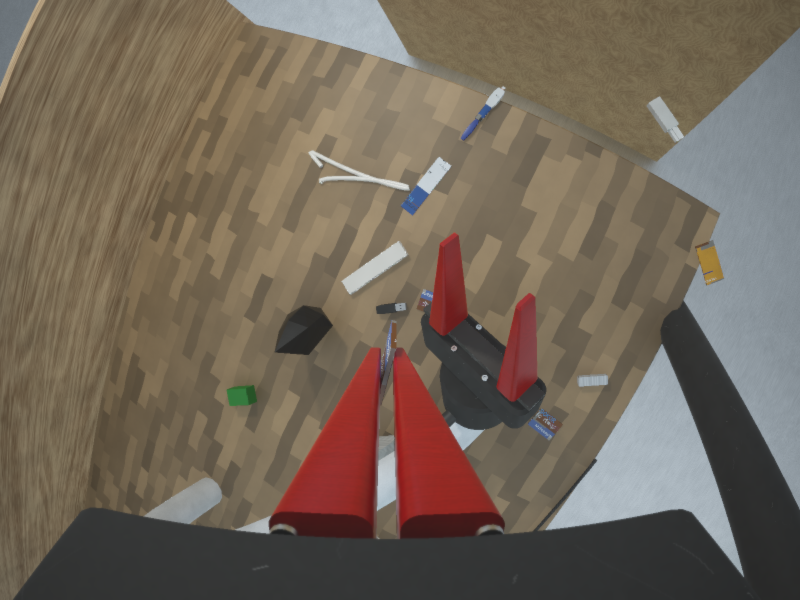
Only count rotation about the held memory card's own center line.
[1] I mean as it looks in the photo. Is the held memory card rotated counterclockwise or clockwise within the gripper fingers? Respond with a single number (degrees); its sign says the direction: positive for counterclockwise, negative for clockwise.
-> -12.9

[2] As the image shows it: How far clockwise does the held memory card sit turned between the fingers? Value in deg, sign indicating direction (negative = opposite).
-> 12.9

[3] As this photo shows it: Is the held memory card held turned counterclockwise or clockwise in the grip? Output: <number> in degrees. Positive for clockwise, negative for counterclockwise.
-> 12.9
